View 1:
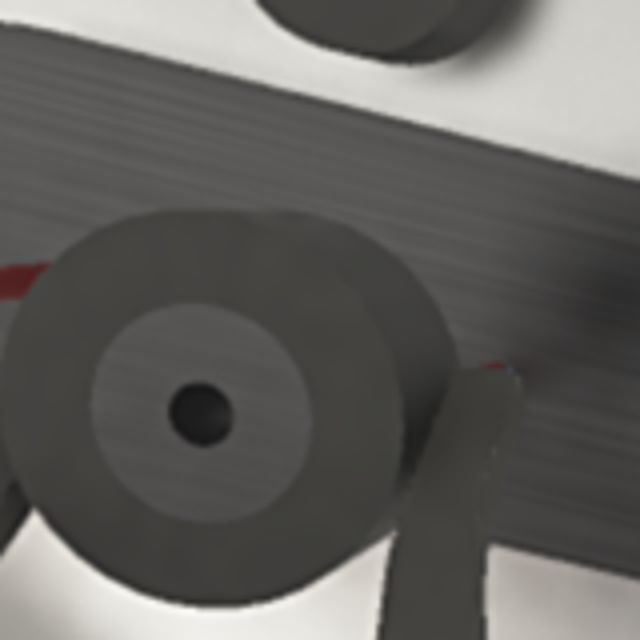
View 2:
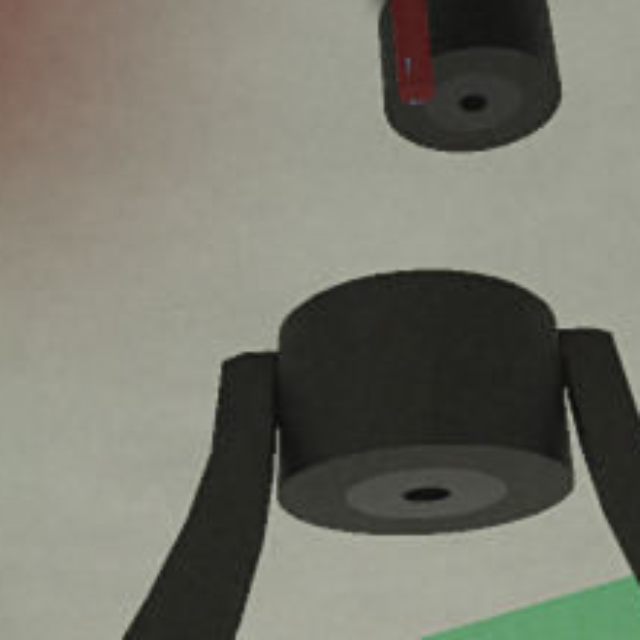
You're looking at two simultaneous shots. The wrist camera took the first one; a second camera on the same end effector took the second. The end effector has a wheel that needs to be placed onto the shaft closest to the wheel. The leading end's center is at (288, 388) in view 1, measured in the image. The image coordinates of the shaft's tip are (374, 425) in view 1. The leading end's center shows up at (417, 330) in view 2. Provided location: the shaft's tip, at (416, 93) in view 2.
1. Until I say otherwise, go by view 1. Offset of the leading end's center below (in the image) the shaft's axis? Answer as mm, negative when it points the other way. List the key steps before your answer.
Leading end at (288, 388), shaft at (374, 425)
Gap along the axis ≈ 30.1 mm
Pushed straight on, it lands at (390, 360)
Its miss has a component of 56.4 px up in the image
Scale that way ≈ 8.97 px/mm
Offset = 56.4 / 8.97 = 6.3 mm
Answer: -6.3
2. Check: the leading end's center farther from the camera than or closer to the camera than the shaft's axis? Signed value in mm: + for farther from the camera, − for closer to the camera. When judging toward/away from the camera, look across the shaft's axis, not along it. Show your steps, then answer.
View 1: leading end at (288, 388), shaft at (374, 425)
View 2: leading end at (417, 330), shaft at (416, 93)
Let g be the gap along the axis, d the offset away from view 1's camera, and s the offset downward in view 1
s ≈ -6.3 mm
In view 1 it looks 5.9 mm out along the axis: 0.34 g + 0.94 d + 0.04 s = 5.9
In view 2 it looks 28.6 mm out along the axis: 0.81 g - 0.16 d - 0.56 s = 28.6
Solving: g = 30.1 mm, d = -4.3 mm
Answer: -4.3
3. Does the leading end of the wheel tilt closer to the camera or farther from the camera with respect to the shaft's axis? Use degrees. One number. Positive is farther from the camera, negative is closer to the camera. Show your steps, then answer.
Leading end at (288, 388)
20 mm back along its center line: (204, 413)
If it were straight, that would be at (198, 414)
The difference has a component of 5.5 px closer to the camera
At about 11.45 px/mm, that's 5.5 / 11.45 = 0.5 mm
Its tail end leans asin(0.5 / 20) = 1° that way, so its leading end points farther from the camera
Answer: 1
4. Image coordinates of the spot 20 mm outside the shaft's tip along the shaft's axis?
(309, 450)
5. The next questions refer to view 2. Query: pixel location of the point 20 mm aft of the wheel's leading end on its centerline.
(426, 489)
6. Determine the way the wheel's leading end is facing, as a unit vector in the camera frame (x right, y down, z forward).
[-0.05, -0.87, 0.49]
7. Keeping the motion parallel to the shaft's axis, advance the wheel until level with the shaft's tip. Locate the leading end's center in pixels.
(400, 127)
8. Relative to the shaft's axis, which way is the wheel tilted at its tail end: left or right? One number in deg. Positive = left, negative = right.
1
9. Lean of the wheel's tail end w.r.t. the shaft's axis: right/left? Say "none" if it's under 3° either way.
none
